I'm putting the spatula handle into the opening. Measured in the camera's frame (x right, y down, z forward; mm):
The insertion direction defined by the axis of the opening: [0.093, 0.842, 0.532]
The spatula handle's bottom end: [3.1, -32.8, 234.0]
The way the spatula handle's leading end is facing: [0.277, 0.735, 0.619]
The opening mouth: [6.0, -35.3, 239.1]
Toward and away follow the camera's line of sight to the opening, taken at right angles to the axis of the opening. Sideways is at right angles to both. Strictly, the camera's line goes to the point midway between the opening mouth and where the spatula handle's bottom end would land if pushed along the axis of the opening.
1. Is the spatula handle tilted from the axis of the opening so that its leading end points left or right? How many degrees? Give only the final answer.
right, 11 deg

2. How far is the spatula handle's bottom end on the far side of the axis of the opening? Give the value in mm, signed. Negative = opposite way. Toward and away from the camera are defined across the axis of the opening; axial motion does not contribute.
-5.5

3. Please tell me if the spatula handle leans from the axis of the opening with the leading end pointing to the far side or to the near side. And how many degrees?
far side, 7 deg

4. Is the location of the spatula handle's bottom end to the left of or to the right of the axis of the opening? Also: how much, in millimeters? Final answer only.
left, 3.0 mm
